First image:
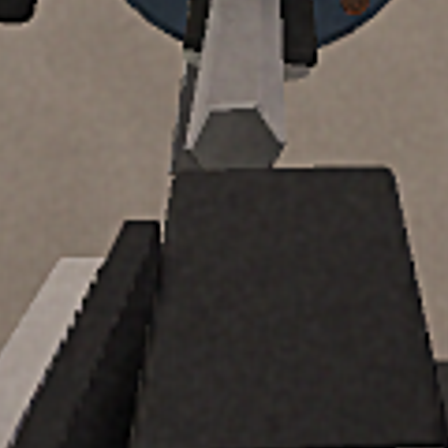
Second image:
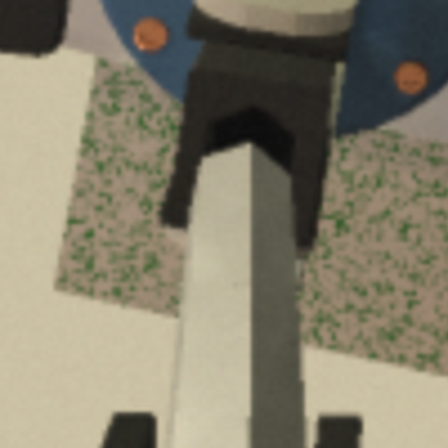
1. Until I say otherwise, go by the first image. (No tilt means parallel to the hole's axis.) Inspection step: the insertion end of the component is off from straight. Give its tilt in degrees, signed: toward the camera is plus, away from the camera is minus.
4°
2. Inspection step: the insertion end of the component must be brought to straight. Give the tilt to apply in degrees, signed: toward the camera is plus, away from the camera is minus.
-4°
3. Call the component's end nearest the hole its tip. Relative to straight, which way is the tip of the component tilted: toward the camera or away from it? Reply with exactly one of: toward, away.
toward
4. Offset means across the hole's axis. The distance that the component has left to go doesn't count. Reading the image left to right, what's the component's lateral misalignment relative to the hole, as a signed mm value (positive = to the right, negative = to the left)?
-3.9 mm
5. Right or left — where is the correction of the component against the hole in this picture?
Right
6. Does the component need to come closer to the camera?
Yes.
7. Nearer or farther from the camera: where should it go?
nearer
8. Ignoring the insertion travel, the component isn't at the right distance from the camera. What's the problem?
It's too far from the camera.
